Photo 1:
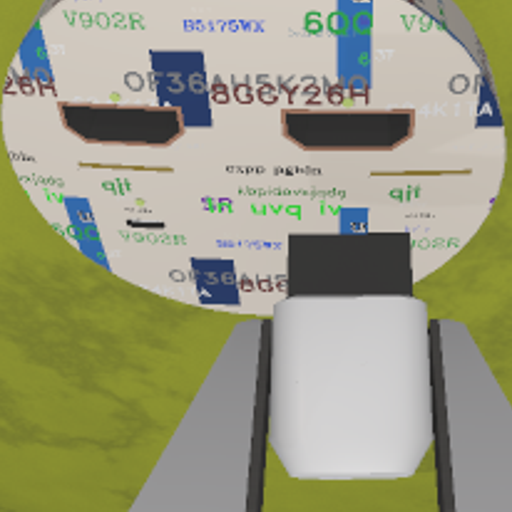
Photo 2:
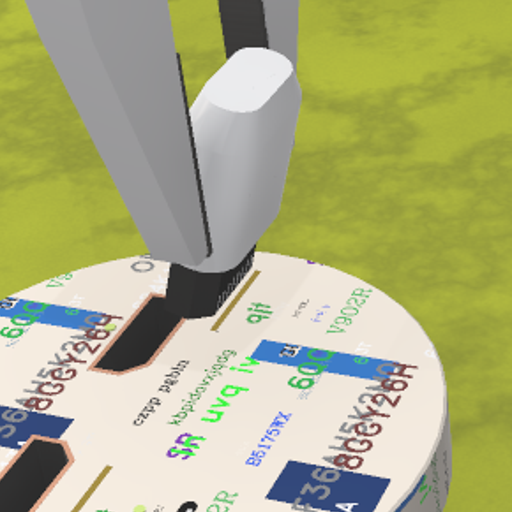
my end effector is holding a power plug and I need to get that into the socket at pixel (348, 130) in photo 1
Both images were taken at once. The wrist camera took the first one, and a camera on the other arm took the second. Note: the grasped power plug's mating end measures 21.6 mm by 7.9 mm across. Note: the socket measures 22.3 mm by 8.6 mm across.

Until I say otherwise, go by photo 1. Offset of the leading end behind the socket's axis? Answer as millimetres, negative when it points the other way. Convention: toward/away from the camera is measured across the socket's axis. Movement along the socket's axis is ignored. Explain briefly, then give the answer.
Photo 1: leading end at [349, 241], socket at [348, 130]
Photo 2: leading end at [212, 283], socket at [145, 334]
Let g be the gap along the axis, d the offset away from photo 1's camera, and s the offset to the right in photo 1
s ≈ 0.3 mm
In photo 1 it looks 20.6 mm out along the axis: 0.68 g + 0.73 d = 20.6
In photo 2 it looks 6.3 mm out along the axis: 0.82 g - 0.33 d + 0.48 s = 6.3
Solving: g = 13.7 mm, d = 15.4 mm
Final answer: 15.4

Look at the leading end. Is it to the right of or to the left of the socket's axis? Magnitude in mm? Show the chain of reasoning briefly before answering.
Leading end at [349, 241], socket at [348, 130]
Gap along the axis ≈ 13.7 mm
Pushed straight in, it lands at [349, 187]
Its miss has a component of 1.5 px to the right
Scale that way ≈ 5.33 px/mm
Offset = 1.5 / 5.33 = 0.3 mm
Final answer: right, 0.3 mm

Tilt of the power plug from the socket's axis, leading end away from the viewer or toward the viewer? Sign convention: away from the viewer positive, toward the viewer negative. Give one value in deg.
-17
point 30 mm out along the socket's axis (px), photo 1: [347, 259]
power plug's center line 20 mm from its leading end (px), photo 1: [350, 344]
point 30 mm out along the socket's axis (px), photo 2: [118, 193]
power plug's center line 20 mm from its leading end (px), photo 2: [228, 194]
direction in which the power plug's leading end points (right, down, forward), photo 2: [-0.22, 0.78, 0.58]
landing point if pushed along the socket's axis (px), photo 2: [222, 346]

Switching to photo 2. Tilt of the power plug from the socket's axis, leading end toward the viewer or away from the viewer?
away

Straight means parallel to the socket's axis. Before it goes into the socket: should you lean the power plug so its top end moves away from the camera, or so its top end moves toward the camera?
away
